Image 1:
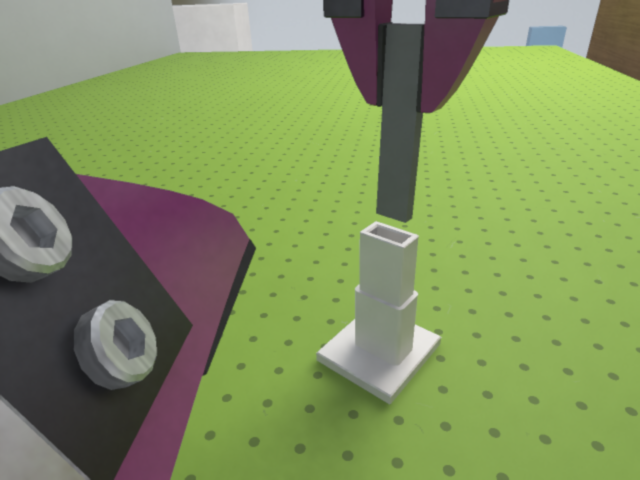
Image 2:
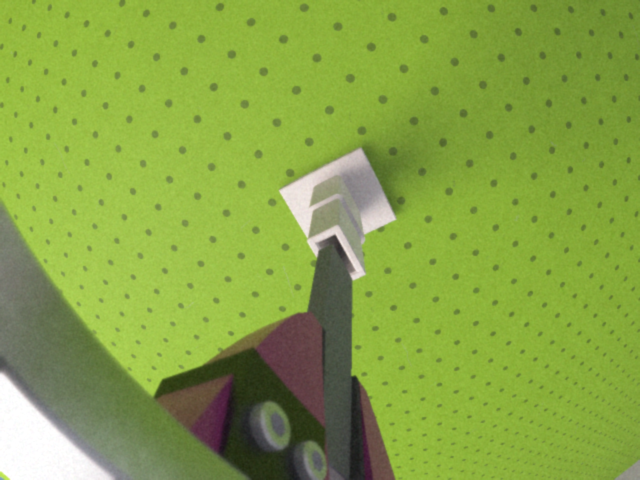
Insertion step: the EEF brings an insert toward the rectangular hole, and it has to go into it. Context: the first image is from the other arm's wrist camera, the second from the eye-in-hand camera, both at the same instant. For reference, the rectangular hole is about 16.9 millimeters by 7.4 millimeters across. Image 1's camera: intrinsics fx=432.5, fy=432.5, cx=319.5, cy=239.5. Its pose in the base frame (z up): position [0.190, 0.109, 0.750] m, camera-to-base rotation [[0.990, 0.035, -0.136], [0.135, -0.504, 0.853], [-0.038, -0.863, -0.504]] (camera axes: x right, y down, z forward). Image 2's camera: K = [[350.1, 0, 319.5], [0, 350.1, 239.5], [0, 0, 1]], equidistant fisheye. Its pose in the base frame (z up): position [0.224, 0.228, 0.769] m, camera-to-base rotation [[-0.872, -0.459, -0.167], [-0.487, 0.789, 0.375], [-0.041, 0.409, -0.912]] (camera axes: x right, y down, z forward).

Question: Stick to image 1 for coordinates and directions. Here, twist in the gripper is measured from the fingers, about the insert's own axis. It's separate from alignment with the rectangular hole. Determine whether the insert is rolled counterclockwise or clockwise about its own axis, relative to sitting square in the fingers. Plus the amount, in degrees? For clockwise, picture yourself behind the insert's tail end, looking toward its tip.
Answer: 0 deg

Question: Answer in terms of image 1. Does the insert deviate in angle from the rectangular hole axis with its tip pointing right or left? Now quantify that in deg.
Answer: left, 1 deg

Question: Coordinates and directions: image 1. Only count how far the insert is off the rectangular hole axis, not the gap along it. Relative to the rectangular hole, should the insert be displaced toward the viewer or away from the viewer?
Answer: Away from the viewer

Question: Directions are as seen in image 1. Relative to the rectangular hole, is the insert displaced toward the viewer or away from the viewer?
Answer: Toward the viewer

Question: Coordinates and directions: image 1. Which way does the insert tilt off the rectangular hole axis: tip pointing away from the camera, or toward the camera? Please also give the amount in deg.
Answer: toward, 2 deg

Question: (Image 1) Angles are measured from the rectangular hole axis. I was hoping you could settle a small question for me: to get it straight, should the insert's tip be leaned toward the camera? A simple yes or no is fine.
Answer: No

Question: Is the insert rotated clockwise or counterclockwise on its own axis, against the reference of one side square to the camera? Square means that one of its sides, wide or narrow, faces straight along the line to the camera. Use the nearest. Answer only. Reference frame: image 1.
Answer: clockwise

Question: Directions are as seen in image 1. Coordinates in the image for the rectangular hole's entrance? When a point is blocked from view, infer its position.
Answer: [388, 233]

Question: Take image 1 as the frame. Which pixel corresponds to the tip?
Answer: [393, 216]

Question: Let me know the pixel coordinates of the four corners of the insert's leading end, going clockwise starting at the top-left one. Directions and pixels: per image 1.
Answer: [375, 214], [382, 210], [412, 219], [405, 223]

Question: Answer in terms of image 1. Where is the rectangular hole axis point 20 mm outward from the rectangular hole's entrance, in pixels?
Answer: [390, 192]

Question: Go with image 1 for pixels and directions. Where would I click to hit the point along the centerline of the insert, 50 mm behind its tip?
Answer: [403, 95]

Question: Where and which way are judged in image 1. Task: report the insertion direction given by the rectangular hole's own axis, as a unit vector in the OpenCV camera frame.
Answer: [0.04, 0.86, 0.50]

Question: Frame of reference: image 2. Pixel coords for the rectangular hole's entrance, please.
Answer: [337, 258]

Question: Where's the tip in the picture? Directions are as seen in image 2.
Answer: [335, 264]

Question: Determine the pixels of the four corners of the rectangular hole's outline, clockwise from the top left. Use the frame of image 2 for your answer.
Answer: [317, 243], [335, 234], [356, 271], [338, 279]

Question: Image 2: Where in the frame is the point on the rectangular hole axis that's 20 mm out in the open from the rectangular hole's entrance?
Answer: [337, 286]

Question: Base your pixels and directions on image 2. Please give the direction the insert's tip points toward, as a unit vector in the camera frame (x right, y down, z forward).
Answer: [0.08, -0.42, 0.90]

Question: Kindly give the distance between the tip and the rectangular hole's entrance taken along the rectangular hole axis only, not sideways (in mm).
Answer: 9.4 mm

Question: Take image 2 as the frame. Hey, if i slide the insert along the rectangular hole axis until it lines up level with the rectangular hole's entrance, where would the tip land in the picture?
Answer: [335, 252]

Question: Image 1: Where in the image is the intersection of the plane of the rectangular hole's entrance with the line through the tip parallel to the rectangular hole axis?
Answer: [392, 235]
